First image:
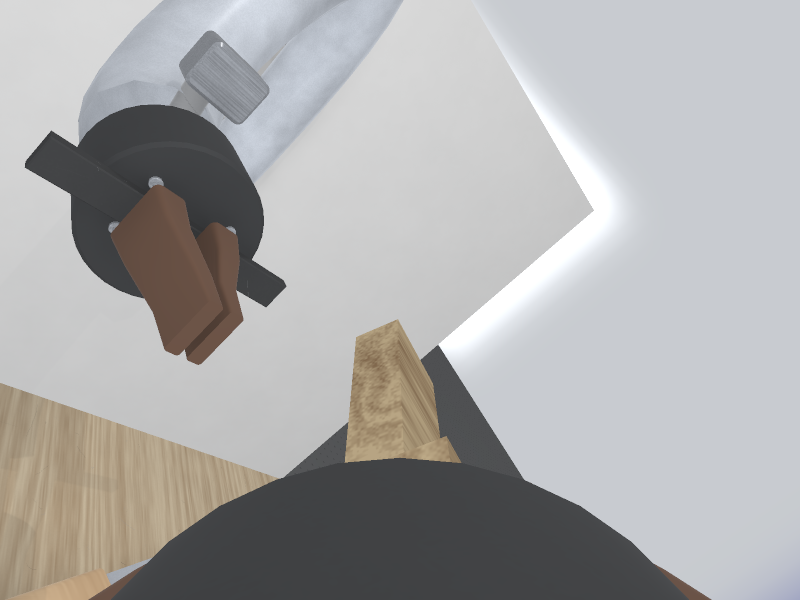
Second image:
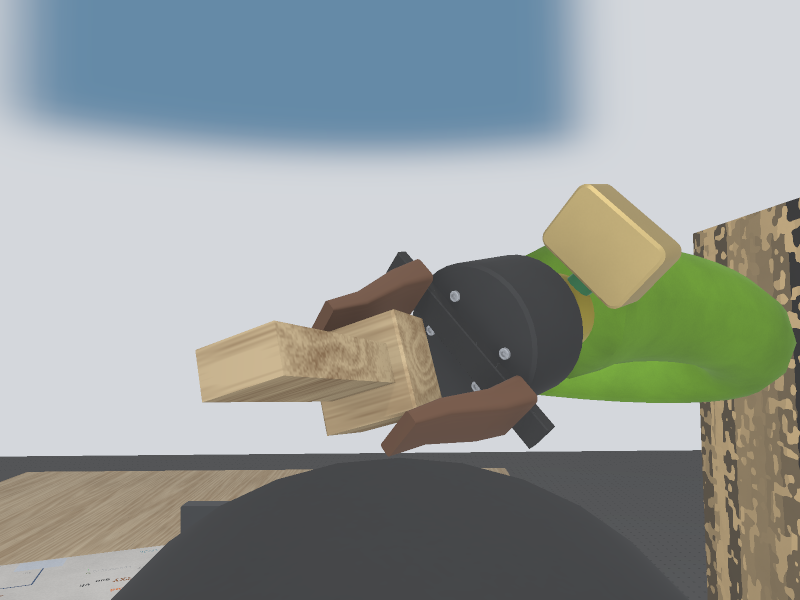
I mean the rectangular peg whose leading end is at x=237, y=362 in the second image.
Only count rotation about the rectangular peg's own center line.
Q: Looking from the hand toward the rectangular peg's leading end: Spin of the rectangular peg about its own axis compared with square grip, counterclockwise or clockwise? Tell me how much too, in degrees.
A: counterclockwise, 25 deg
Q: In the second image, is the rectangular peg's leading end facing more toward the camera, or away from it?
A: toward
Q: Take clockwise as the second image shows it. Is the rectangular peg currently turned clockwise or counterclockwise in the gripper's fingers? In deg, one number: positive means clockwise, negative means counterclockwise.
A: 25
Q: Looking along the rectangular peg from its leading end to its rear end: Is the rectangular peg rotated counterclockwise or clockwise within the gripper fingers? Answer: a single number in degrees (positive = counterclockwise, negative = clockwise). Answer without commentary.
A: -25
